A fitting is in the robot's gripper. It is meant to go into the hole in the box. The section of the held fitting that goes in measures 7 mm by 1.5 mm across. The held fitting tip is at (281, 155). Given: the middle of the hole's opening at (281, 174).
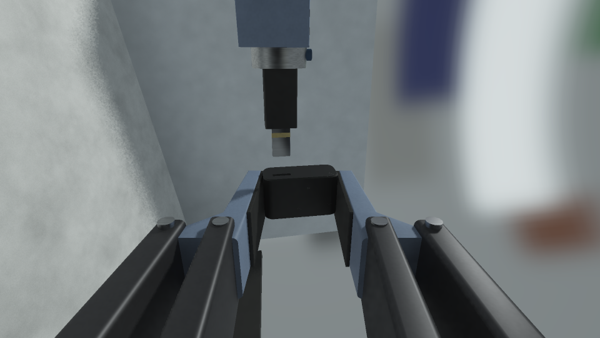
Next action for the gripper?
It's lined up and straight, so slide it straight in.
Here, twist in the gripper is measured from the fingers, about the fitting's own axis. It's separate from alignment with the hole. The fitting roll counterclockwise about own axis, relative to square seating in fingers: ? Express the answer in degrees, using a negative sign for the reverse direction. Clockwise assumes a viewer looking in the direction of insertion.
10.8
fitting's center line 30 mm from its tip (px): (279, 75)
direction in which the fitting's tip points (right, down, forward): [-0.01, 0.92, 0.39]
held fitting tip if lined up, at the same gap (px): (281, 155)
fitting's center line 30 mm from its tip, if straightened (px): (279, 75)
